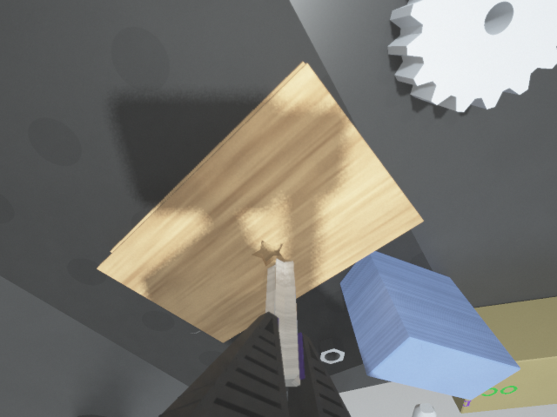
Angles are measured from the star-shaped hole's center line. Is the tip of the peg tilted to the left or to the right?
The tip is tilted to the right.

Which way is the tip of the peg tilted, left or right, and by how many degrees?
Right, 2 degrees

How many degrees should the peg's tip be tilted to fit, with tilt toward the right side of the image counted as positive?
-2°

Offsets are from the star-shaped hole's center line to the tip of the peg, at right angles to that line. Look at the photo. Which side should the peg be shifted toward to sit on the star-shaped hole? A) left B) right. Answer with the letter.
A

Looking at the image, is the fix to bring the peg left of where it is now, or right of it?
The fix is to bring it left.

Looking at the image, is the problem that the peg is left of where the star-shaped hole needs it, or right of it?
It's right of it.

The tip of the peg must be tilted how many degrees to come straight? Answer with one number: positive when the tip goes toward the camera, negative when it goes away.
-5°

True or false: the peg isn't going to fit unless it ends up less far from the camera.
True

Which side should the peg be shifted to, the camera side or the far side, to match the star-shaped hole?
The camera side, 6.1 mm.

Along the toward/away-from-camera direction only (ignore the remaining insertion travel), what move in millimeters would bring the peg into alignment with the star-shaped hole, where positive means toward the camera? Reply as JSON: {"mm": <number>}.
{"mm": 6.1}
